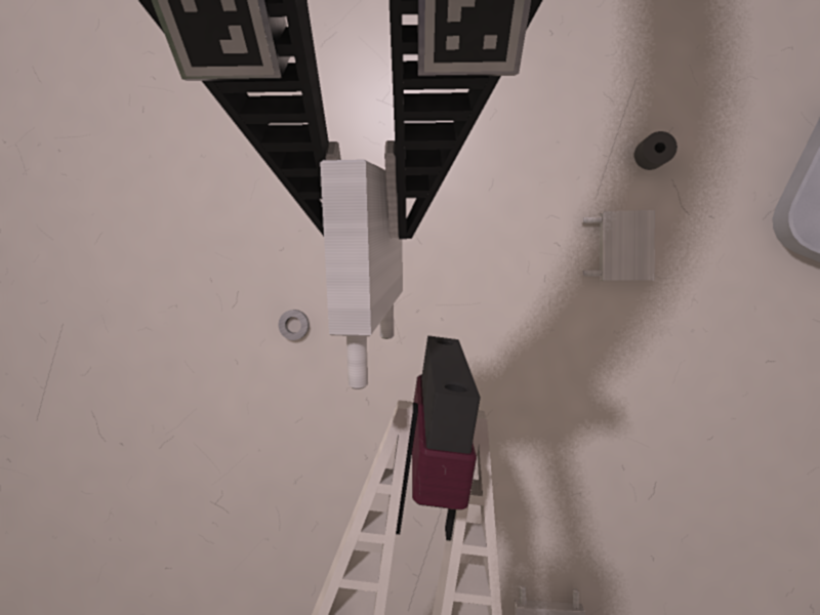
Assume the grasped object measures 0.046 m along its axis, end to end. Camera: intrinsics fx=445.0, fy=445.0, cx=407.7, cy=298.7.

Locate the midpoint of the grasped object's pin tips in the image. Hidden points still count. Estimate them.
[375, 358]

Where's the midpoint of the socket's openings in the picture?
[449, 361]

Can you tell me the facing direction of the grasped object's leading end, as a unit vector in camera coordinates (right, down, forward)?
[0.01, 0.98, 0.20]

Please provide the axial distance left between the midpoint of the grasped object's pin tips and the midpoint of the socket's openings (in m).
0.0011 m

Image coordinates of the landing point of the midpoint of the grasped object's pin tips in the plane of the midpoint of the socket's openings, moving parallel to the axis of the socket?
[374, 362]

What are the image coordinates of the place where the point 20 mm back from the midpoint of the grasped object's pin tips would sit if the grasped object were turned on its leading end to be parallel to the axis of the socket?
[384, 281]

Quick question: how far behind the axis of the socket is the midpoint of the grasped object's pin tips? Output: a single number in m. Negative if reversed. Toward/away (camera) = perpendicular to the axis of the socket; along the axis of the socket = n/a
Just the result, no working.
-0.0098

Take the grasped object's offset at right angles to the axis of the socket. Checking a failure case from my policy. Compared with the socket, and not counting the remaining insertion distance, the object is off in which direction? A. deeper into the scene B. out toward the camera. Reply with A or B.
B

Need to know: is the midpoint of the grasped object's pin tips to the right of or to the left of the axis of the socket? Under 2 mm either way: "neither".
left

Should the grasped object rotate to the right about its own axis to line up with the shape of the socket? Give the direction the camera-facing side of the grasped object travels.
yes

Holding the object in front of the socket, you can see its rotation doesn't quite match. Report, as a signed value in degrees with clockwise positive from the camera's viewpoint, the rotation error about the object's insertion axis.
+6 degrees

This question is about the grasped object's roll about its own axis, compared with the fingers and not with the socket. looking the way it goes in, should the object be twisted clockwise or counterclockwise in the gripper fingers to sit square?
counterclockwise

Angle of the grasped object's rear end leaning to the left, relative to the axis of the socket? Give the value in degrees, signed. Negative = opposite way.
+8

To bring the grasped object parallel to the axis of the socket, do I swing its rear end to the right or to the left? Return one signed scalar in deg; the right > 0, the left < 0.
+8

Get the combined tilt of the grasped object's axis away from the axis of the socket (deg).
8 deg
